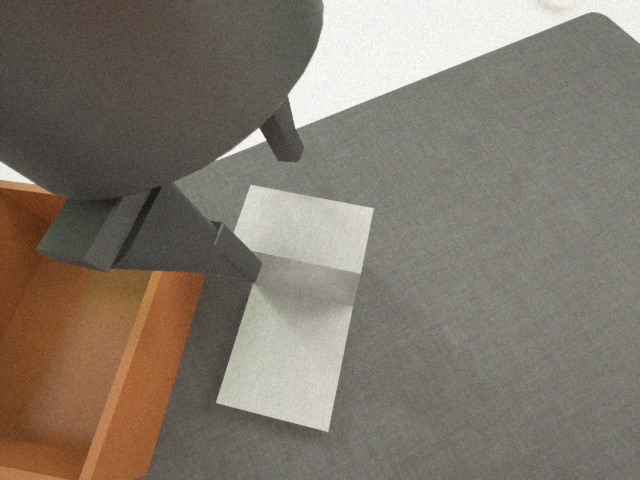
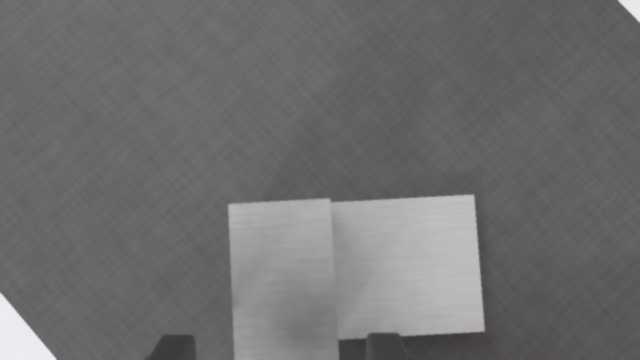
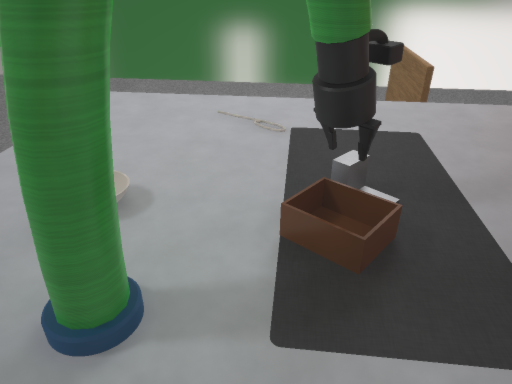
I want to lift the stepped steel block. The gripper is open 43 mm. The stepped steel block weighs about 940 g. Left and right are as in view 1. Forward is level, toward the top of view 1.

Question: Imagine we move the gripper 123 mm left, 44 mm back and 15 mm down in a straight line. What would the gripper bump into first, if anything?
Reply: Nothing
